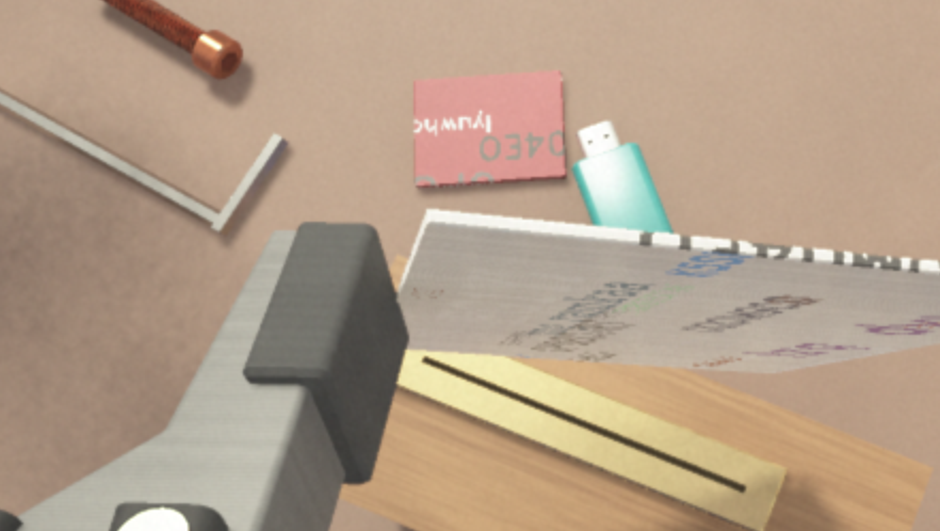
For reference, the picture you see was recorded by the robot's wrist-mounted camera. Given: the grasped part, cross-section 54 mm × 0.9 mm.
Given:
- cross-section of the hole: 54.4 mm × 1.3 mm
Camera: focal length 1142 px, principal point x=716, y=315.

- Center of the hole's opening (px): x=581, y=423
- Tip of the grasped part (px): x=584, y=358
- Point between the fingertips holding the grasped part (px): x=735, y=290
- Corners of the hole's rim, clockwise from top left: x=430, y=357, x=740, y=483, x=737, y=491, x=426, y=364
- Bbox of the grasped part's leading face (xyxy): [389, 342, 760, 373]
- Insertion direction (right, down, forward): [0.00, 0.22, 0.98]
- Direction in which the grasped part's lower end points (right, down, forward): [-0.31, 0.11, 0.94]
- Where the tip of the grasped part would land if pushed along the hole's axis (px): x=601, y=384
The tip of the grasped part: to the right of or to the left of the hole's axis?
Right
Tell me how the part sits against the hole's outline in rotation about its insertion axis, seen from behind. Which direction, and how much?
Counterclockwise, 21 degrees
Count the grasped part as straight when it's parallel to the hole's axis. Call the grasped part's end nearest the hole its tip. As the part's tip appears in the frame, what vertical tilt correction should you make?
Tip tilted down
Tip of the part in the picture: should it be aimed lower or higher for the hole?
lower
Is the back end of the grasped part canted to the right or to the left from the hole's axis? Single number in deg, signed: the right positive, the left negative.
18
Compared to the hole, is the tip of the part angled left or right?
Left.
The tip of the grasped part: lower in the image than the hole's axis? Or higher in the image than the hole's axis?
Higher
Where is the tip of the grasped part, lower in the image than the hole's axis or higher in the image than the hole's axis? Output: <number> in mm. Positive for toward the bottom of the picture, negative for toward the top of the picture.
-6.1
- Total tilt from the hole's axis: 19 degrees
